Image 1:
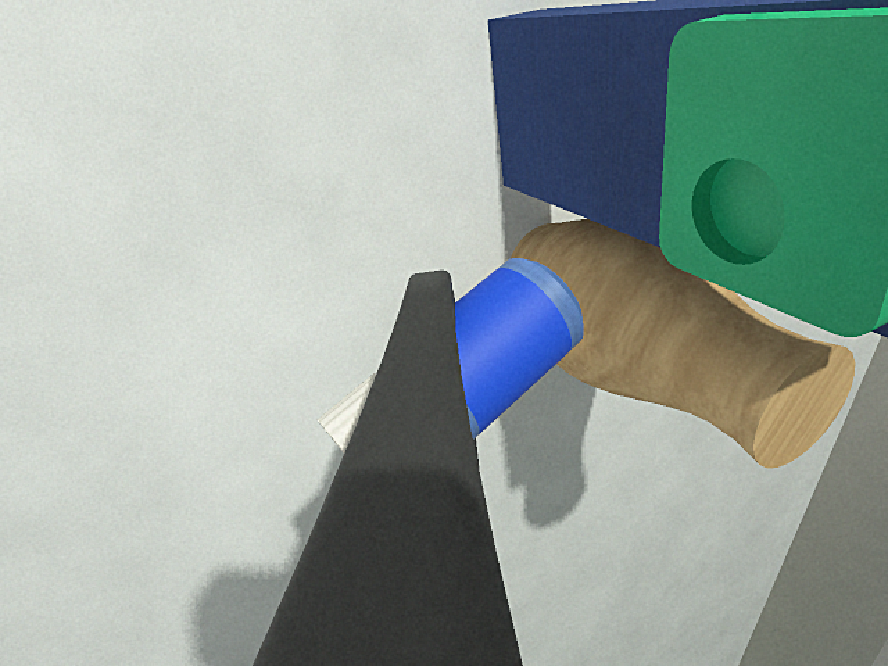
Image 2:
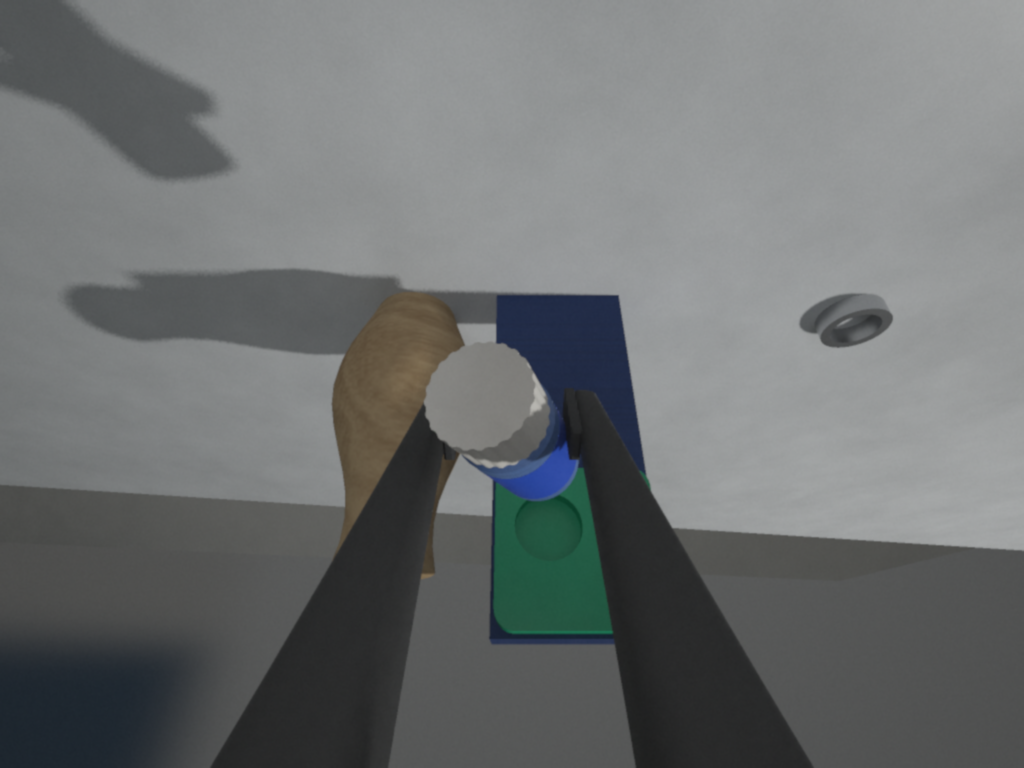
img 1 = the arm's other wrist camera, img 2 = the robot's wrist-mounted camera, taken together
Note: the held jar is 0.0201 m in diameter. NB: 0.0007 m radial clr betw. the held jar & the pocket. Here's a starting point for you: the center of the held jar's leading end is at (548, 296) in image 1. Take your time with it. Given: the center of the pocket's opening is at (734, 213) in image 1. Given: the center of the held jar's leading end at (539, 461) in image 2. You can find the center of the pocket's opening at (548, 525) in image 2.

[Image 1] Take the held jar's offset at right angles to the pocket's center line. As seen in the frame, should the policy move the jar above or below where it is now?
Above
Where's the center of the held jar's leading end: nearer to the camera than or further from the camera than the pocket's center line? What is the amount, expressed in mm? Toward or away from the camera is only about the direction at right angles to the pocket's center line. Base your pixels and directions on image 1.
Further, 6.0 mm
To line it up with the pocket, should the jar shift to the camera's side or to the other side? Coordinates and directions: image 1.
the camera's side
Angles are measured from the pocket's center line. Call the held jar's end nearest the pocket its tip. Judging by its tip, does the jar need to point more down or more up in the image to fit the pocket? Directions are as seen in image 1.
down
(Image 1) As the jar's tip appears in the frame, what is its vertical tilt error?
Tip tilted up
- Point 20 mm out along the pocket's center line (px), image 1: (657, 242)
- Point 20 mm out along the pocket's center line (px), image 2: (553, 505)
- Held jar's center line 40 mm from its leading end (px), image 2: (490, 406)
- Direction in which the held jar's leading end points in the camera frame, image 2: [0.26, 0.38, 0.89]
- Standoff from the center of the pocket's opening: 42.1 mm
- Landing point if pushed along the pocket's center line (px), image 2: (532, 513)
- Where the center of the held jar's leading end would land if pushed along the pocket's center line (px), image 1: (715, 230)
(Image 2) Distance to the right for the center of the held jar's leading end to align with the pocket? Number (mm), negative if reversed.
5.6
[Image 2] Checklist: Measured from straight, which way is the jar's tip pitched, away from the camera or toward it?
The tip is pitched 12° away from the camera.
